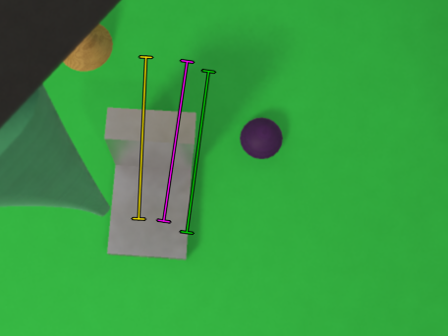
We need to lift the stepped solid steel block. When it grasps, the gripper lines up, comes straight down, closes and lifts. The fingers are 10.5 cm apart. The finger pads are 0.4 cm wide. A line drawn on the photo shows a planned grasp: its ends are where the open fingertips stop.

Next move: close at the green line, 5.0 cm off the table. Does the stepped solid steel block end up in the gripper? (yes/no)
no
